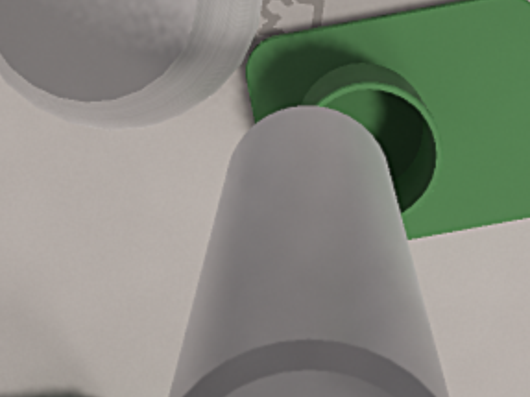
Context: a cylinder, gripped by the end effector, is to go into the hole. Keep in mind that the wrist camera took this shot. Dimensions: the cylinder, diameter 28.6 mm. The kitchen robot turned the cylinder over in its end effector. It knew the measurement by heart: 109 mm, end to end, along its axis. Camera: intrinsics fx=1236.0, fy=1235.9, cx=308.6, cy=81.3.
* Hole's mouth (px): [369, 155]
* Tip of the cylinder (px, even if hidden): [307, 183]
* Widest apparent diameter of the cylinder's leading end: 140 px
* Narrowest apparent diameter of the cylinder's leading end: 135 px
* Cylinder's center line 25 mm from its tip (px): [308, 225]
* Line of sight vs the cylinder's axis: 15°
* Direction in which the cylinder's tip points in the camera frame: [0.00, -0.17, 0.98]
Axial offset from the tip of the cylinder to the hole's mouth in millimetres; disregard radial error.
Hard to tell from nearly end-on: probably 30 to 58 mm. A side view would help.
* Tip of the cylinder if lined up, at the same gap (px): [383, 214]
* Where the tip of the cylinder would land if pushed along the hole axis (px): [308, 130]
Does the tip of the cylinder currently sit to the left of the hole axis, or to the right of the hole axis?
Left
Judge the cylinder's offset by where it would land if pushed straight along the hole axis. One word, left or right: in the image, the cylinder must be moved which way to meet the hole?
right
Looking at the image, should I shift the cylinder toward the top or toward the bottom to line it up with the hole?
Shift it toward the bottom of the image.
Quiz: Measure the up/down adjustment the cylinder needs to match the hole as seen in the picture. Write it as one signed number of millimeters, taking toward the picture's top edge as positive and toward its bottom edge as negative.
-5.5 mm
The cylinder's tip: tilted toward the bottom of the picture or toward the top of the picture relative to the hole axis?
Up
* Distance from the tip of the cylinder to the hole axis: 14.4 mm
